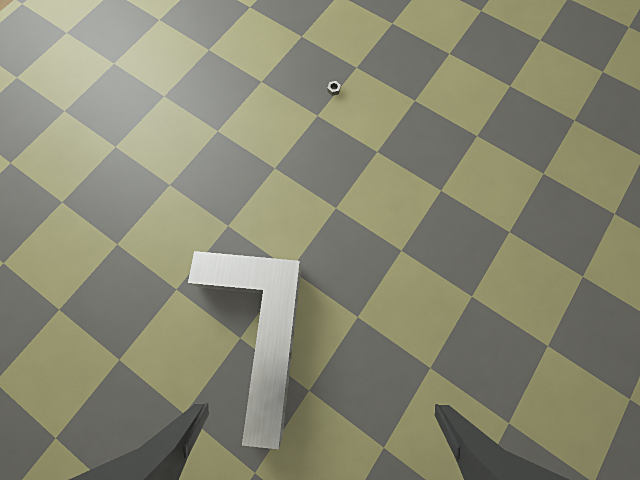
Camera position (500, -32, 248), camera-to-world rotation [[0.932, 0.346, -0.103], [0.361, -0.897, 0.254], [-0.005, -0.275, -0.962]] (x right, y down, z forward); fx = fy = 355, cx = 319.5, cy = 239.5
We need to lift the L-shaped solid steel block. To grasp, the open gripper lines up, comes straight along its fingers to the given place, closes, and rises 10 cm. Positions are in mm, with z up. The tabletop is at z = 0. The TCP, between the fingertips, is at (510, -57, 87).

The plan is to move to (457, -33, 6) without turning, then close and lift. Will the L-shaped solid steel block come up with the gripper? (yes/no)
yes
